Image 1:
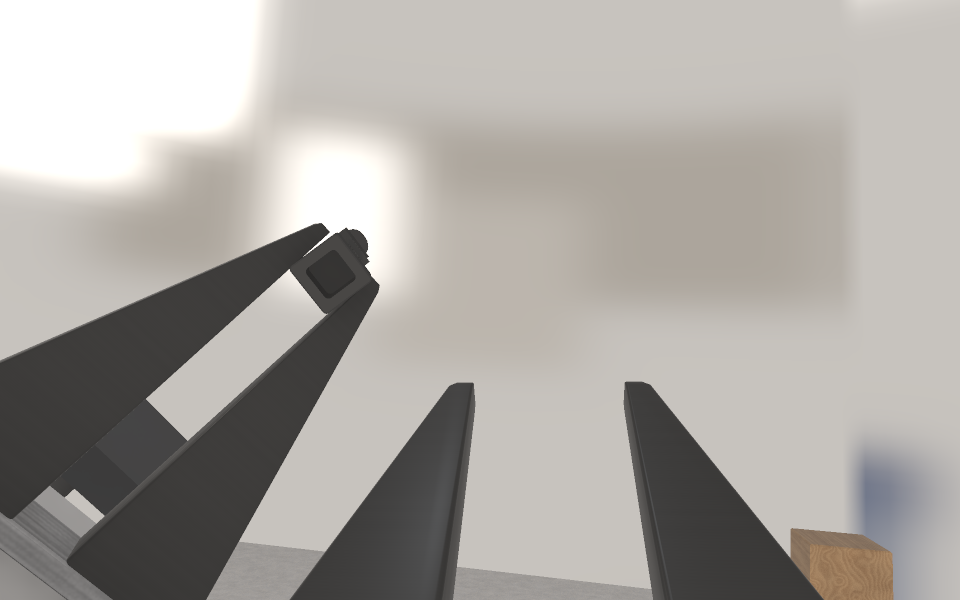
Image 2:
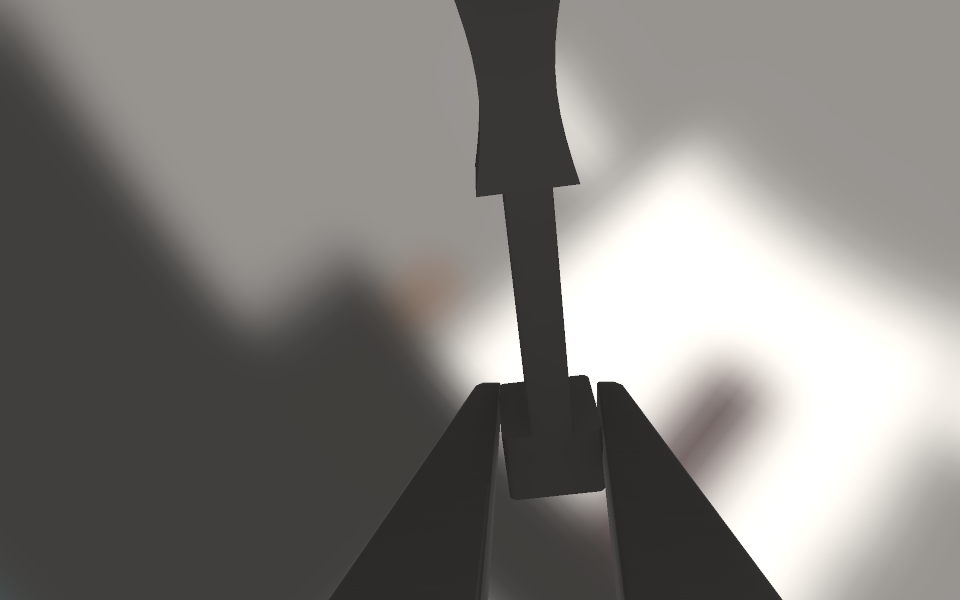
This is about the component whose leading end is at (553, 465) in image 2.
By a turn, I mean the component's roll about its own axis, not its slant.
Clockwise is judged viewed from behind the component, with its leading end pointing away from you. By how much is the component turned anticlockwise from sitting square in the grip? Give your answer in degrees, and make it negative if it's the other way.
5
